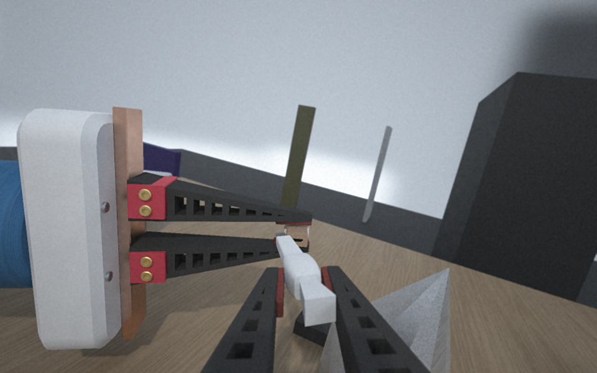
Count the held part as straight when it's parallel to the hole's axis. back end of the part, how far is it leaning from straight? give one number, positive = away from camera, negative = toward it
-4°
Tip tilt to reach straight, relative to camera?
4° toward the camera.
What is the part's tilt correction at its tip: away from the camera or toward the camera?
The tip needs 4° toward the camera.
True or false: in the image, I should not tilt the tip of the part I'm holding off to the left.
True
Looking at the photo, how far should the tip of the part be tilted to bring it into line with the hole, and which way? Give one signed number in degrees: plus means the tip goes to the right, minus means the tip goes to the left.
11°
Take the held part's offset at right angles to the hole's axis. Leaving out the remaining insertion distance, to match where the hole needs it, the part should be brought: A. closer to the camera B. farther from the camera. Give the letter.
B
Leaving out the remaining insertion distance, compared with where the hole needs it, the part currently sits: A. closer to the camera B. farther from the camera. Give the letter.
A
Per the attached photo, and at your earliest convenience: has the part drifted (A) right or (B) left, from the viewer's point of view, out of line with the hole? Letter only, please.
B
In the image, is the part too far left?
Yes
